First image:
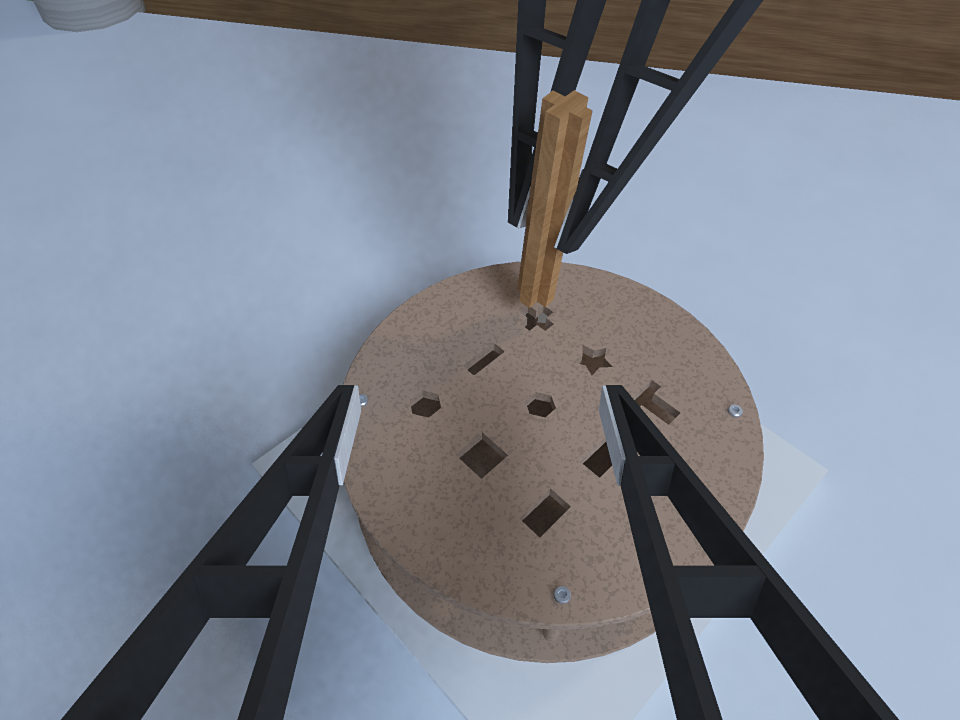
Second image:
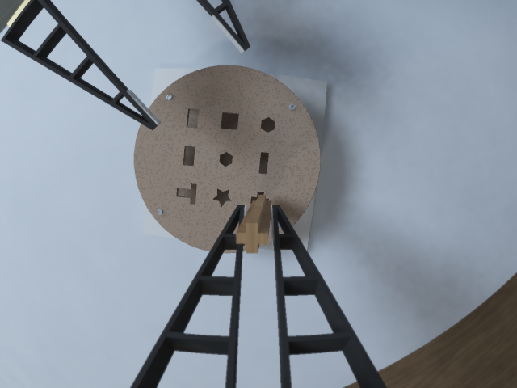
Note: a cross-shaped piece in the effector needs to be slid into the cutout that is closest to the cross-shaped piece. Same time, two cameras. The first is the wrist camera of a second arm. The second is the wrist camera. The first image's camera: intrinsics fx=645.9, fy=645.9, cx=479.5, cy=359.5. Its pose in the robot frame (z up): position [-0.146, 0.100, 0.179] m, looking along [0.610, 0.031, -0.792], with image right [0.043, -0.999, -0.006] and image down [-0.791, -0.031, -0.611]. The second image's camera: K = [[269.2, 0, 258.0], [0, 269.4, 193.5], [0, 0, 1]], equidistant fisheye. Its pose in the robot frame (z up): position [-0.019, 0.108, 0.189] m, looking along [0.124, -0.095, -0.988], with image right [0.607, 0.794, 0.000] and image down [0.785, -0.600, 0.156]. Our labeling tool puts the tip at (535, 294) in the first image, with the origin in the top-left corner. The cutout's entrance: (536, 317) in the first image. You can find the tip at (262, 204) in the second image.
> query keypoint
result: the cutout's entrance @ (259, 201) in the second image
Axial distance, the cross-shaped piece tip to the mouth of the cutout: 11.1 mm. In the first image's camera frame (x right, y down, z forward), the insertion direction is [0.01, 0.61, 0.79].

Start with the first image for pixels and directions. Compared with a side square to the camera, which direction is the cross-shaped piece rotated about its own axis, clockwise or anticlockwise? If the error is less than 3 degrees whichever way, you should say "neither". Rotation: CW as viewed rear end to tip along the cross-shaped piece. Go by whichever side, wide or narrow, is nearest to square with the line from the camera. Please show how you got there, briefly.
Across its tip, its midline runs from (521, 285) to (549, 303)
Square to the camera, that would run from (517, 291) to (553, 297)
So it's rolled about 30° clockwise
Answer: clockwise
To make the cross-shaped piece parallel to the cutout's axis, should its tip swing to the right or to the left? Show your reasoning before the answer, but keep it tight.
Tip at (535, 294)
50 mm back along its center line: (554, 180)
If it were straight, that would be at (546, 173)
The difference has a component of 8.9 px to the right
At about 3.51 px/mm, that's 8.9 / 3.51 = 2.5 mm
Its rear end leans asin(2.5 / 50) = 3° that way, so its tip points to the left
Answer: right
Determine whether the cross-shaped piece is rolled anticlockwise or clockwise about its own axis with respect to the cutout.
anticlockwise
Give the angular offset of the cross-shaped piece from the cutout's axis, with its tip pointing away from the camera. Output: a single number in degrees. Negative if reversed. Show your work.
Tip at (535, 294)
50 mm back along its center line: (554, 180)
If it were straight, that would be at (546, 173)
The difference has a component of 5.2 px nearer to the camera
At about 2.16 px/mm, that's 5.2 / 2.16 = 2.4 mm
Its rear end leans asin(2.4 / 50) = 3° that way, so its tip points further from the camera
Answer: 3
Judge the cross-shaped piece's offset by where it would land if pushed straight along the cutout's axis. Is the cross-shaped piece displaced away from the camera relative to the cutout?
Yes
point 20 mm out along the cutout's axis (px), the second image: (260, 206)
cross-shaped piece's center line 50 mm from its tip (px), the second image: (256, 223)
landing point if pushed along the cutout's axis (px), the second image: (262, 201)
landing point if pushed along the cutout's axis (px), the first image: (533, 315)
